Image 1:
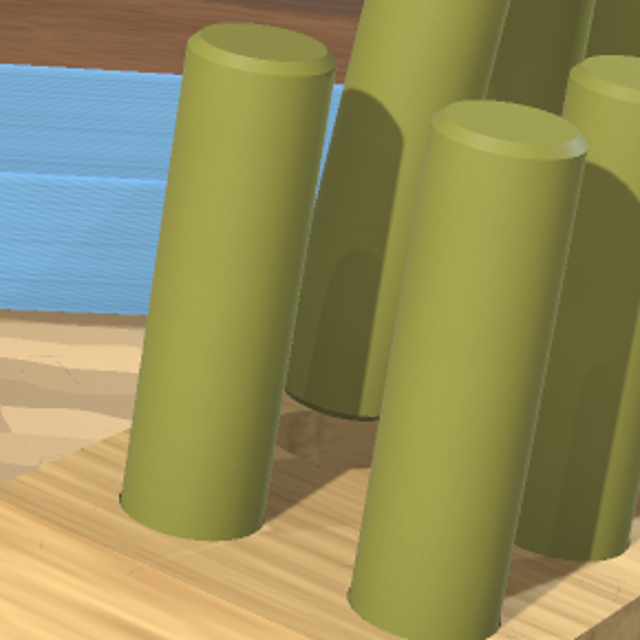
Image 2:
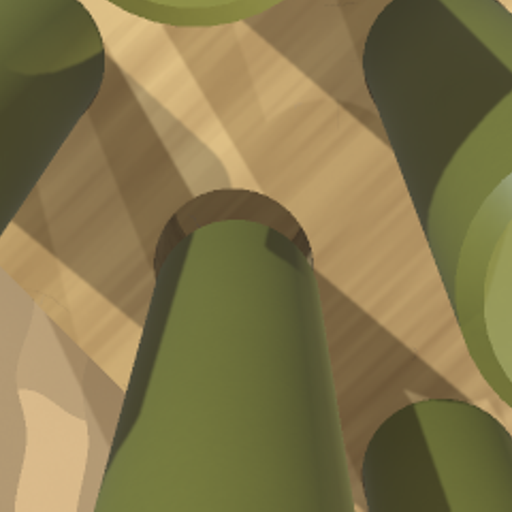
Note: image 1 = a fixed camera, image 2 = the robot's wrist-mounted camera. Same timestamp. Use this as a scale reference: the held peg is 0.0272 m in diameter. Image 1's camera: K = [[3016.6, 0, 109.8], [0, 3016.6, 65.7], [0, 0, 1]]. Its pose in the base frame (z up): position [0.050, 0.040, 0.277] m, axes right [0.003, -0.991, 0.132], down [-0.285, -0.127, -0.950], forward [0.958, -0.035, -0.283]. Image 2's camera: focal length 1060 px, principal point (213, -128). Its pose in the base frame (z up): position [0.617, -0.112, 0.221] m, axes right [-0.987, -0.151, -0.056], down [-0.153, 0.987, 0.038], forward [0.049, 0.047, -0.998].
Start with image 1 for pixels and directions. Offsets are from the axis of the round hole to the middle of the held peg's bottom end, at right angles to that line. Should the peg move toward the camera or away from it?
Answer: away

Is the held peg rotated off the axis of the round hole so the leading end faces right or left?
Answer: Left

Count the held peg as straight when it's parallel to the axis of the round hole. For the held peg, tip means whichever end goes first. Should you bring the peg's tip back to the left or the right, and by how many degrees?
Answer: The right, 4°
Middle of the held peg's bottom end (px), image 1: (337, 395)
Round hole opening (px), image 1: (335, 439)
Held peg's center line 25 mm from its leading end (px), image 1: (366, 281)
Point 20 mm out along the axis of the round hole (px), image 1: (350, 347)
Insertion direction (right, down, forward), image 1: [-0.13, 0.95, 0.28]
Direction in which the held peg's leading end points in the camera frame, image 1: [-0.21, 0.94, 0.28]
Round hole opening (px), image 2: (233, 267)
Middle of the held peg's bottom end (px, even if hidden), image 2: (236, 299)
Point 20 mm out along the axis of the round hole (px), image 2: (228, 320)
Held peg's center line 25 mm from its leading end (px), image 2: (233, 364)
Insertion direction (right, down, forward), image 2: [0.06, -0.04, 1.00]
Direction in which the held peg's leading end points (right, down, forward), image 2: [0.04, 0.04, 1.00]
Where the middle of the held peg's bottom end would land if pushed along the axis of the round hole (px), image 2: (238, 274)
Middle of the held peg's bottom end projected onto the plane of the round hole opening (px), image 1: (330, 440)
